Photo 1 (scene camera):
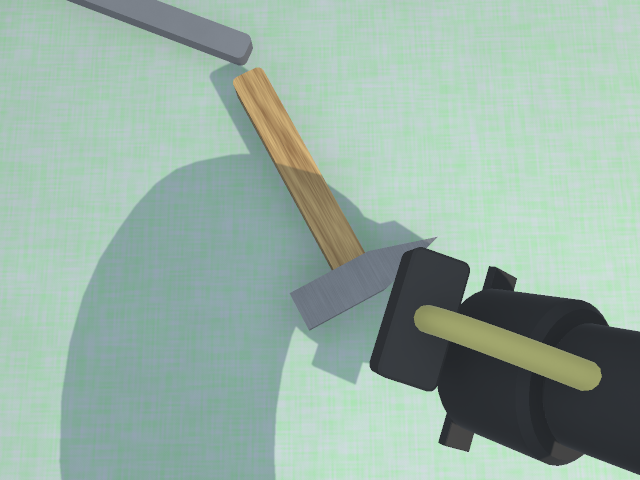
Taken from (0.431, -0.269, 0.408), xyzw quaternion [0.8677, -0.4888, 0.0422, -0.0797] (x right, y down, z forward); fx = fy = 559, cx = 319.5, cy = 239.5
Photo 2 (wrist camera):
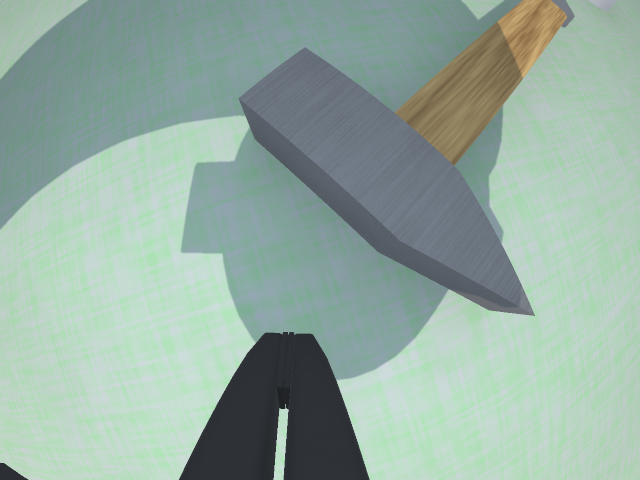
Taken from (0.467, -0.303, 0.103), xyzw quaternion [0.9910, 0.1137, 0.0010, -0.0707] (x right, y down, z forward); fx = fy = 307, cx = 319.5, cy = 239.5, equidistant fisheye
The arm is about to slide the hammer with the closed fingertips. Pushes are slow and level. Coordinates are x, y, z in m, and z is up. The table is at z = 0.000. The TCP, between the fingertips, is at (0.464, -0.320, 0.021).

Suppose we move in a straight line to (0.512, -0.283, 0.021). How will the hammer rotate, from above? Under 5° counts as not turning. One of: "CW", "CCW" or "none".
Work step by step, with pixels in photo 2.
The push goes from (289, 344) to (477, 248).
In photo 2, it goes mostly right.
The center of mass is at (391, 160). Projected to the push's height, it's at (397, 150).
The push's line passes below the center of mass.
Pushing right, below the center of mass, turns it counterclockwise.
Answer: CCW

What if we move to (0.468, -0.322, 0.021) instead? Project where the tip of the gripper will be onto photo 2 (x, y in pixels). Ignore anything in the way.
(302, 354)

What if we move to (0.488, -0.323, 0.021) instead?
(372, 370)

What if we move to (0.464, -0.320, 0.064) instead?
(263, 406)
